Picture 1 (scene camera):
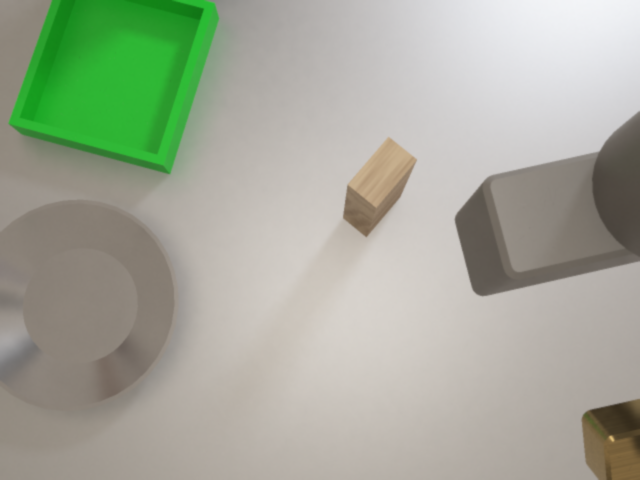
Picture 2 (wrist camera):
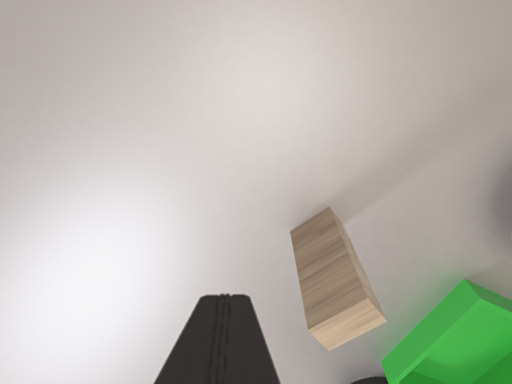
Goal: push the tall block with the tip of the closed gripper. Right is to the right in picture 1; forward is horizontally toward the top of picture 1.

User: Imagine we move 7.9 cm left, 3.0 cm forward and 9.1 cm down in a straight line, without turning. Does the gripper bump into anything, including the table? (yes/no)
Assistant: no
